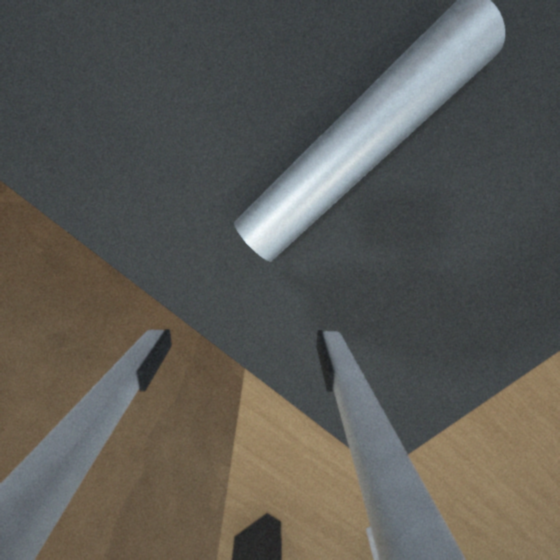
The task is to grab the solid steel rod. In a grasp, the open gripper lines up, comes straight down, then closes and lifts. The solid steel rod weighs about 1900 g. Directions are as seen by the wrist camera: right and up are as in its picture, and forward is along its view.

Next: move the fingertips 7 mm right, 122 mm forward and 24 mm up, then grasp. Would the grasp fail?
Yes

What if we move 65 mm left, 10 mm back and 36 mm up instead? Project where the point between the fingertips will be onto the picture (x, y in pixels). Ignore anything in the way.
[43, 233]

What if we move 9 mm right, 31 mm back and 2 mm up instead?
[264, 352]

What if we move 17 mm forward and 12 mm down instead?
[249, 359]

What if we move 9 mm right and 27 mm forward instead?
[271, 326]
